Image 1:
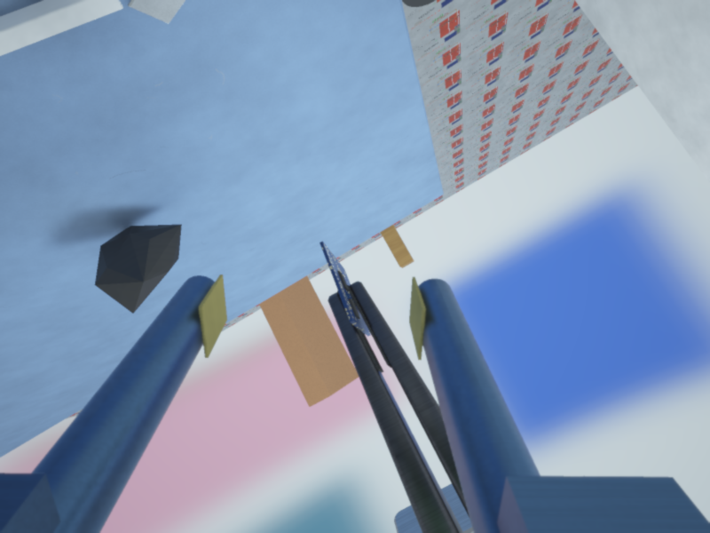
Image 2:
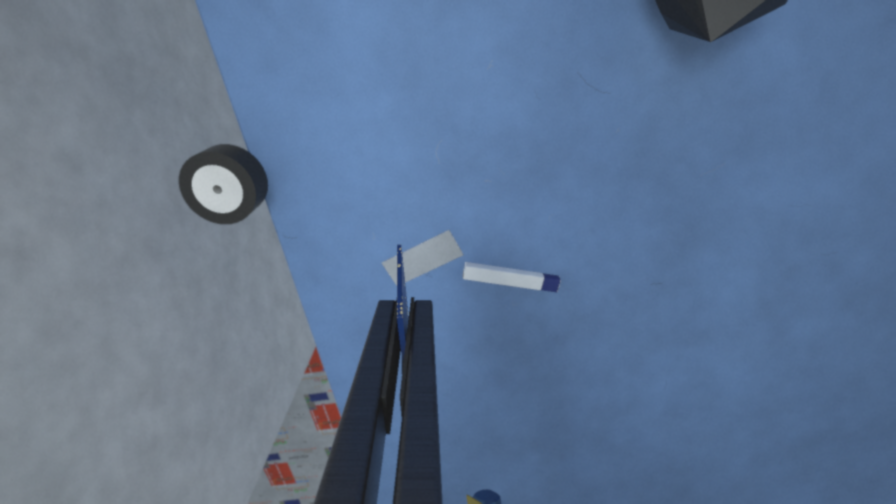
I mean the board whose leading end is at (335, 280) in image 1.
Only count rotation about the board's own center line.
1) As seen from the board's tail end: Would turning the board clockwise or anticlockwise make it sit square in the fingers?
clockwise
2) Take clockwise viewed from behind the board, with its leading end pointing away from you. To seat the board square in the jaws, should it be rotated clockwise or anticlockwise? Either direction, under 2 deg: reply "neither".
clockwise
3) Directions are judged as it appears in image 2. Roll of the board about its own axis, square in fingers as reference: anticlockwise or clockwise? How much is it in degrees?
6 deg anticlockwise
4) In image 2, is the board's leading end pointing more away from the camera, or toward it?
away
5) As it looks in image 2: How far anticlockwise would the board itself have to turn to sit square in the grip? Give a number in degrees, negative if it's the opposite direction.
-6
